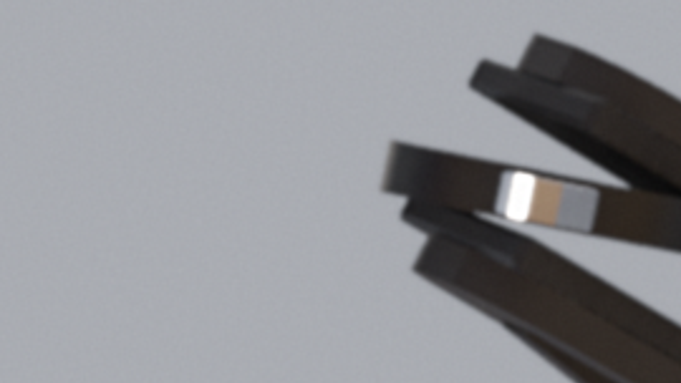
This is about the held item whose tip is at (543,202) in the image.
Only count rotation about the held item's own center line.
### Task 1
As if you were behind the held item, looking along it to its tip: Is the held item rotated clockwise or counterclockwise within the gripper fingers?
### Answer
clockwise
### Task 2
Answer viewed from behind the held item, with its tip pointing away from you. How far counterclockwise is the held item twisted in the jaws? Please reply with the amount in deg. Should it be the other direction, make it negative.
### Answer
-16
